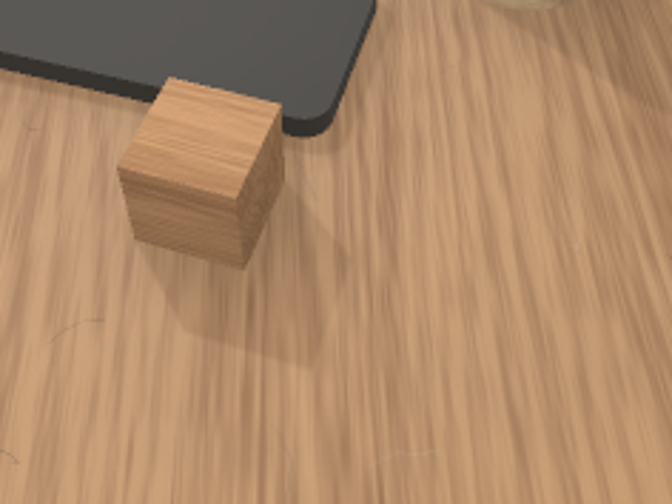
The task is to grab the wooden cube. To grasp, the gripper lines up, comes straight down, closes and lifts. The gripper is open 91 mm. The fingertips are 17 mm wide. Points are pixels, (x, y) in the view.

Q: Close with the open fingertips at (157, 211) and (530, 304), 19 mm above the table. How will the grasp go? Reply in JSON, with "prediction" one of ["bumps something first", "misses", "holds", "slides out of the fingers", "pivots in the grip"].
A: {"prediction": "bumps something first"}
